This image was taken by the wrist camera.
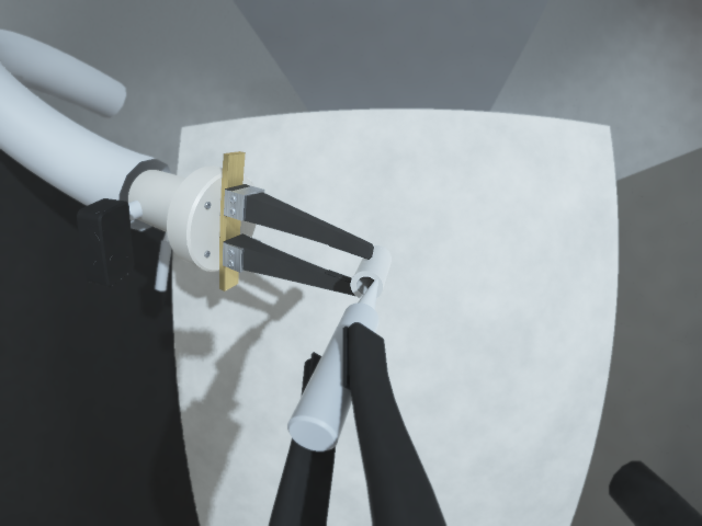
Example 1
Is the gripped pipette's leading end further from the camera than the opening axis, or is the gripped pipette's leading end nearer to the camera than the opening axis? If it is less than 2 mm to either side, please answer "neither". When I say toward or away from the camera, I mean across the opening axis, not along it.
nearer
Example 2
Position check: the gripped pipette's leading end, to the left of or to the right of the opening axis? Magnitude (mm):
4 mm right
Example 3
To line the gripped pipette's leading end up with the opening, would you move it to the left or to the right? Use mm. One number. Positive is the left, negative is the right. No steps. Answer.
4
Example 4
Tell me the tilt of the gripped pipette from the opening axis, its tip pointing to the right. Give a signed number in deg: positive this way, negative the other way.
1
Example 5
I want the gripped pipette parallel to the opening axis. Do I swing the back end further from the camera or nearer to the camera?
nearer
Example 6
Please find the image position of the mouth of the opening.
[366, 286]
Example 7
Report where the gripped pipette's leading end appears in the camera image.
[376, 281]
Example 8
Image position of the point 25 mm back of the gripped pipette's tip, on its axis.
[366, 305]
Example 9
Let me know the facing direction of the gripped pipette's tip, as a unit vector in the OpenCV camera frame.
[0.24, -0.41, 0.88]
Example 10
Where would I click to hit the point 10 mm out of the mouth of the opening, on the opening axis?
[363, 294]
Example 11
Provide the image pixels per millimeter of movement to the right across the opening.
1.9
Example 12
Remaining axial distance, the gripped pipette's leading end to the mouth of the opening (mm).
3 mm
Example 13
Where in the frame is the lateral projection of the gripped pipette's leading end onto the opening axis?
[365, 288]
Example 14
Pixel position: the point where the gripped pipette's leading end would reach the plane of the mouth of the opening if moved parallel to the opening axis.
[377, 279]
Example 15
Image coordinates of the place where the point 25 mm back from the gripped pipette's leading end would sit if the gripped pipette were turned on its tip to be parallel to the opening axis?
[368, 304]
